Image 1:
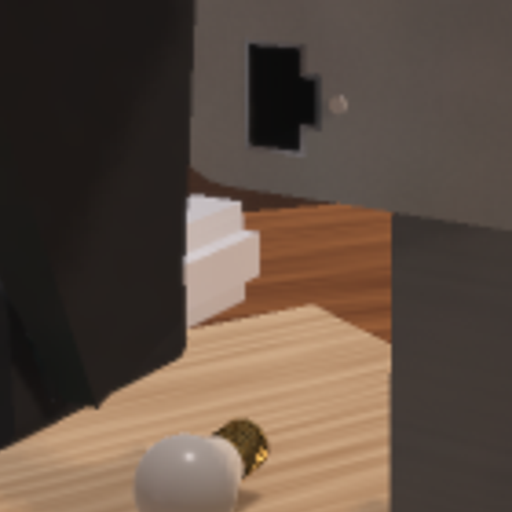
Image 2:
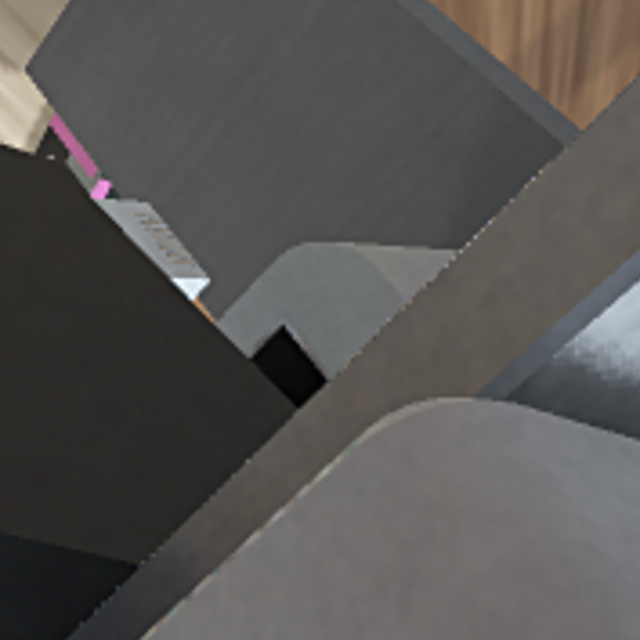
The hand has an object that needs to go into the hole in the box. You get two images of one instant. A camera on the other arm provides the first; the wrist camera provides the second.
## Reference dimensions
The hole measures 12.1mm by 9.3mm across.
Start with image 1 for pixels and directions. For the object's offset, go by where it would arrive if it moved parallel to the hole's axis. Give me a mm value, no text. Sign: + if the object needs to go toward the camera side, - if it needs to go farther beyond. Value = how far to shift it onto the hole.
8.3
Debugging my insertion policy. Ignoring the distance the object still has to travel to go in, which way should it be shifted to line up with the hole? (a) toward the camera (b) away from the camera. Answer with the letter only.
a
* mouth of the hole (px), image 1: [274, 97]
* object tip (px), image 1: [220, 246]
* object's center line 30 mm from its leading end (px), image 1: [50, 320]
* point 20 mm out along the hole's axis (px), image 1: [173, 129]
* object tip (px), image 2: [161, 261]
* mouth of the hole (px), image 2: [297, 391]
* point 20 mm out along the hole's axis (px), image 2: [161, 394]
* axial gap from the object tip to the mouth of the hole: 8.9 mm
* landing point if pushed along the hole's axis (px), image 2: [217, 264]
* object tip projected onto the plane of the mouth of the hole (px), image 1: [262, 228]
